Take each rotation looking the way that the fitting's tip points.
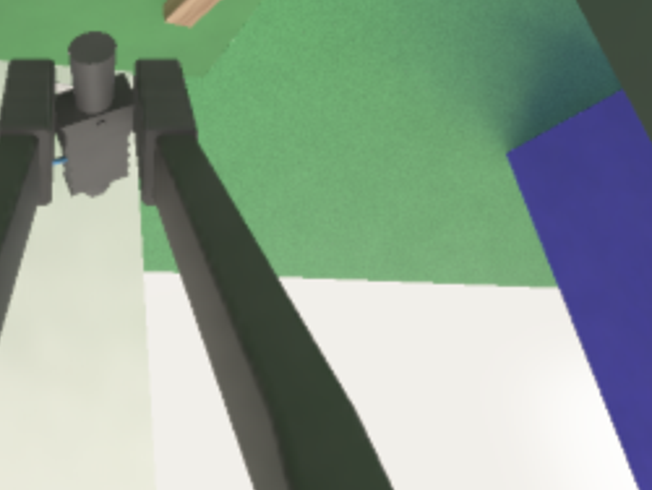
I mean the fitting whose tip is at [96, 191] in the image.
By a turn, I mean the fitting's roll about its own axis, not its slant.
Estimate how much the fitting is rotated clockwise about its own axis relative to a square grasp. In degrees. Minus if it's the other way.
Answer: -20
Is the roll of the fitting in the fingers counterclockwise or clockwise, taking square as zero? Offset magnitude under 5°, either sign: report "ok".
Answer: counterclockwise
